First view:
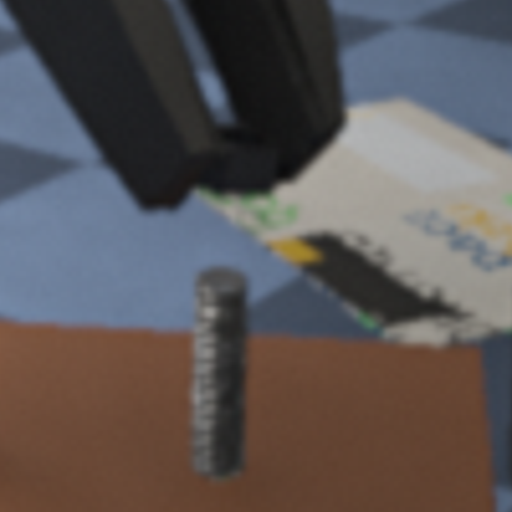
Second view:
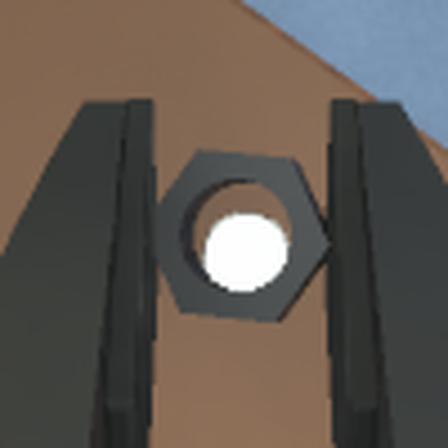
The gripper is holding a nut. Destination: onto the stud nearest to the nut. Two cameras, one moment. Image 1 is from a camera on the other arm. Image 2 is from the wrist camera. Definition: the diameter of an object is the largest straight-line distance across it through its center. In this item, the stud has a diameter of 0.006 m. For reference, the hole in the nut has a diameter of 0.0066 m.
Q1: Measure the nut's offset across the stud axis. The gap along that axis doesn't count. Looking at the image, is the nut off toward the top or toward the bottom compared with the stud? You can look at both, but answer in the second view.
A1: It's off toward the top of the image.
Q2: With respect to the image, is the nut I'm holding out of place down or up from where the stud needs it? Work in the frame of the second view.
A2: up
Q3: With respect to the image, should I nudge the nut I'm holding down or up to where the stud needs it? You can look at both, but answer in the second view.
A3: down
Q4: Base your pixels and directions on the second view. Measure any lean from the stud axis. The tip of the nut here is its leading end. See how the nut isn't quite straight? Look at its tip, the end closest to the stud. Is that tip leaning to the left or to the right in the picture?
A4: Right
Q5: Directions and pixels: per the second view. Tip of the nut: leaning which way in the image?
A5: Right
